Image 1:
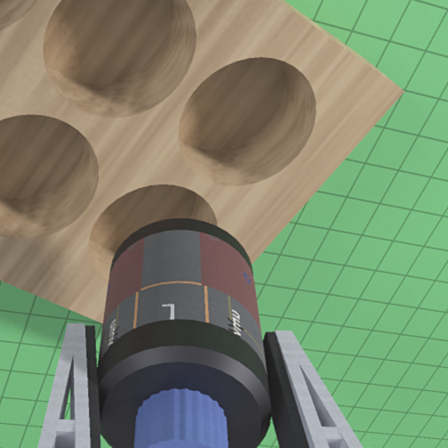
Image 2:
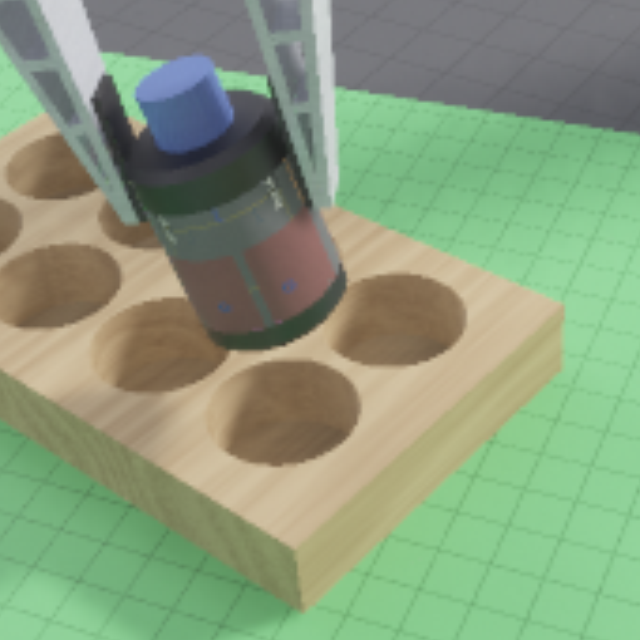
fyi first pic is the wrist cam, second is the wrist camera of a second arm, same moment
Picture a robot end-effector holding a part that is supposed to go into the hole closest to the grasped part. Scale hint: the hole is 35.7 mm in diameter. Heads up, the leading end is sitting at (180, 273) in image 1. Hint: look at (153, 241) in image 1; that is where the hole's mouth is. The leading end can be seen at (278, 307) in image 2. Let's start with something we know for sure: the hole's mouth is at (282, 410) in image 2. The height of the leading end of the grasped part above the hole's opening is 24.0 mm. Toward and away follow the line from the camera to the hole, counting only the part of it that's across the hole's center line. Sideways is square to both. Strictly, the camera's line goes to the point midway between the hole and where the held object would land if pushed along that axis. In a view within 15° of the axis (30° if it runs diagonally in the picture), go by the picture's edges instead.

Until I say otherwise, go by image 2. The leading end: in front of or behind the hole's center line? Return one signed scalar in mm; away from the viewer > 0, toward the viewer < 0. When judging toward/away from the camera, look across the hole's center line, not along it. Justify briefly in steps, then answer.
Image 2: leading end at (278, 307), hole at (282, 410)
Image 1: leading end at (180, 273), hole at (153, 241)
Let g be the gap along the axis, d the offset away from image 2's camera, and s the offset to the right in image 2
s ≈ 2.0 mm
In image 2 it looks 22.5 mm out along the axis: 0.73 g + 0.68 d = 22.5
In image 1 it looks 9.5 mm out along the axis: 0.62 g - 0.78 d + 0.11 s = 9.5
Solving: g = 24.1 mm, d = 7.2 mm
Answer: 7.2

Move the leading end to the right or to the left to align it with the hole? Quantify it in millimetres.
Left, 2.0 mm

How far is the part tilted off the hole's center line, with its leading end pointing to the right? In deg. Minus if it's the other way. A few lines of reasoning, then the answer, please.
Leading end at (278, 307)
50 mm back along its center line: (190, 117)
If it were straight, that would be at (253, 112)
The difference has a component of 63.6 px to the left
At about 5.01 px/mm, that's 63.6 / 5.01 = 12.7 mm
Its back end leans asin(12.7 / 50) = 15° that way, so its leading end points to the right
Answer: 15

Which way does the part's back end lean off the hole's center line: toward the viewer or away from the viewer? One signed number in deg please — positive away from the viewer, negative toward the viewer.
5
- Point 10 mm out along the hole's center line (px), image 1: (162, 263)
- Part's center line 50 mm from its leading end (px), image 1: (180, 433)
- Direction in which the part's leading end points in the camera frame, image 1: [0.11, -0.51, 0.85]
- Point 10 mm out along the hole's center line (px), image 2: (278, 377)
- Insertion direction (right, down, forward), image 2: [0.10, 0.74, 0.66]
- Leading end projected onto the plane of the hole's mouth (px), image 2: (288, 388)
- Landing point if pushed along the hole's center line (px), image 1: (156, 218)

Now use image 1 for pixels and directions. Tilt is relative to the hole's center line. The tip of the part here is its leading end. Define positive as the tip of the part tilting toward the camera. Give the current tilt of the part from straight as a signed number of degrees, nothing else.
-8

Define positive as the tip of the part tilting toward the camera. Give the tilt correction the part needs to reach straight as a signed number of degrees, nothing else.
8

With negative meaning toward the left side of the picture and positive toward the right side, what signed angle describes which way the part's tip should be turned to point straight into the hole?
-14°

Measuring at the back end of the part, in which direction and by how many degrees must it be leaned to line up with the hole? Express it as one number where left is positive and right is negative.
-14°
